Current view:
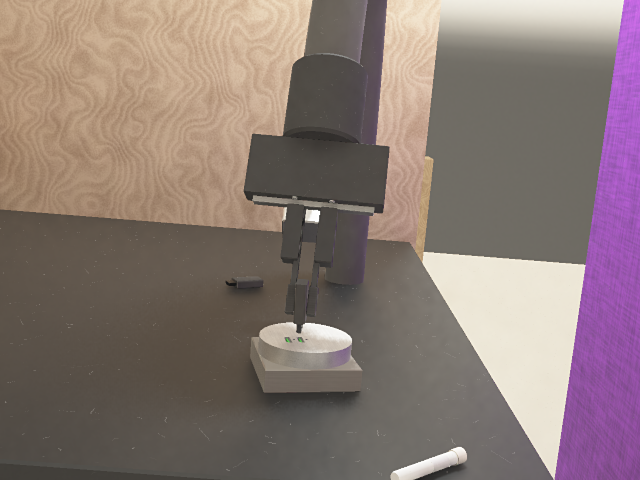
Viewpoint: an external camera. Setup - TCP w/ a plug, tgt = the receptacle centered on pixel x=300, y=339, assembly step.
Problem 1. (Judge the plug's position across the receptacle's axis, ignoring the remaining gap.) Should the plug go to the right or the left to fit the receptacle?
It should go to the right.
